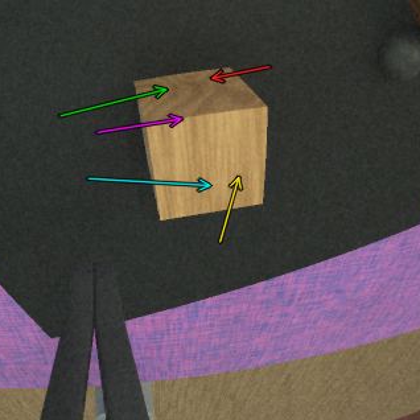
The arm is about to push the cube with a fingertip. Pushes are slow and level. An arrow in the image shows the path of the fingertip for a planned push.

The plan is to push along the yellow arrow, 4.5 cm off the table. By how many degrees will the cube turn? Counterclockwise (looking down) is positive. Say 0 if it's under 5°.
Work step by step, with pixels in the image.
The push goes from (220, 242) to (238, 177).
In the image, it goes mostly up.
The center of mass is at (198, 139). Projected to the push's height, it's at (204, 152).
The push's line passes right of the center of mass.
Pushing up, right of the center of mass, turns it counterclockwise.
Answer: 14
